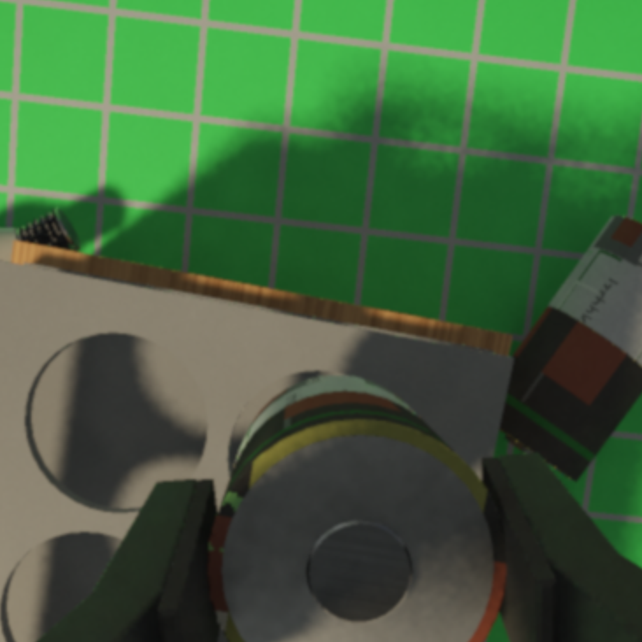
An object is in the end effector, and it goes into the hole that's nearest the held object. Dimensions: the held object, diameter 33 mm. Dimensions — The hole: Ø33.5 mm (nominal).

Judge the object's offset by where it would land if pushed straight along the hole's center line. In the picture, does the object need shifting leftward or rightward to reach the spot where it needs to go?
It needs shifting leftward.
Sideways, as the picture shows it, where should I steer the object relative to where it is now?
Further left
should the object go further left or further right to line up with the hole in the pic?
further left
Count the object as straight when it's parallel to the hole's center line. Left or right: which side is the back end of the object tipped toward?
Right
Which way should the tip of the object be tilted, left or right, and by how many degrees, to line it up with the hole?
Right, 2.2 degrees
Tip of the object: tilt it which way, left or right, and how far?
2.2° to the right
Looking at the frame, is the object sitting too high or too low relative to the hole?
Too high
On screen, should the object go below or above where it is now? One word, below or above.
below
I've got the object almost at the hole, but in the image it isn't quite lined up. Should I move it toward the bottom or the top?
bottom
